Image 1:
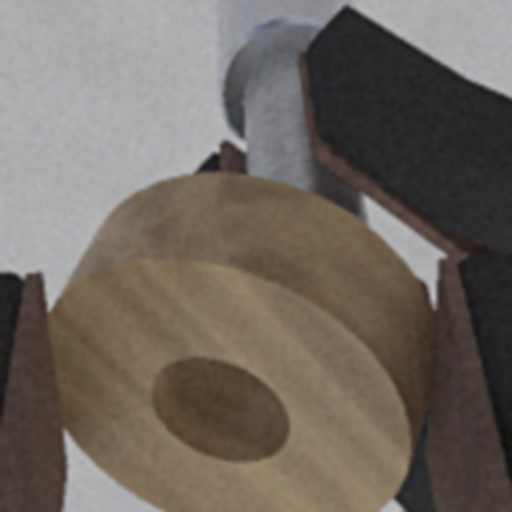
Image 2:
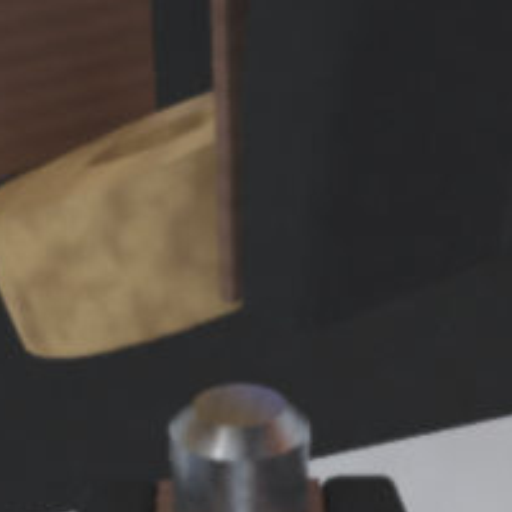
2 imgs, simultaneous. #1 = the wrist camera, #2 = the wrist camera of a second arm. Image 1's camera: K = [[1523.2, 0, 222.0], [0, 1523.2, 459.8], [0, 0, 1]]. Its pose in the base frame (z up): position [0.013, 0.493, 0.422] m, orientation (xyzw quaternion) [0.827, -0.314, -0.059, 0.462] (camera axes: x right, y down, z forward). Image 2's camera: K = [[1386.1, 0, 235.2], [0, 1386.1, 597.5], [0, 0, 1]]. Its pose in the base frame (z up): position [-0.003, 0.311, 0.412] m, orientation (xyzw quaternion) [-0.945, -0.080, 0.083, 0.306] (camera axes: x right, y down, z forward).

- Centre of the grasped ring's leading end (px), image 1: [260, 322]
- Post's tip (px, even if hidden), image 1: [314, 276]
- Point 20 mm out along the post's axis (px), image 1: [327, 402]
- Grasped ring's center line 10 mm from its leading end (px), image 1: [224, 400]
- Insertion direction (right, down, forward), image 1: [-0.01, -0.62, 0.78]
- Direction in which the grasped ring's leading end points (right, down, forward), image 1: [0.31, -0.72, 0.62]
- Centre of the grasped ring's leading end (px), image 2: [208, 270]
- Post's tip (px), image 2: [239, 405]
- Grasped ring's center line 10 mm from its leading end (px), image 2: [163, 152]
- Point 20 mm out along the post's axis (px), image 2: [236, 166]
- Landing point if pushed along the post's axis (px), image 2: [211, 378]
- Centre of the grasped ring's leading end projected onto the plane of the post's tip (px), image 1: [257, 264]
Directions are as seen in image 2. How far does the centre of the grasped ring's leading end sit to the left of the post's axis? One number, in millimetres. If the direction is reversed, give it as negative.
+2.3
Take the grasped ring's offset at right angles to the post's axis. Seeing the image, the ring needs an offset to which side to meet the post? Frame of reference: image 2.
The right
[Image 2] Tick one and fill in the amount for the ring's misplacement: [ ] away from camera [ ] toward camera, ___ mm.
Away from camera, 5.1 mm
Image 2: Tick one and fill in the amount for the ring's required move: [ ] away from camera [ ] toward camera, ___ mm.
Toward camera, 5.1 mm
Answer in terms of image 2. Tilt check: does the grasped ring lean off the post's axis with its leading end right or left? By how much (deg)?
20° right
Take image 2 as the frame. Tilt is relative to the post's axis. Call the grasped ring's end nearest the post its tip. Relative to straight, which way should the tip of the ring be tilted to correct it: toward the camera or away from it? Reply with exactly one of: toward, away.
away
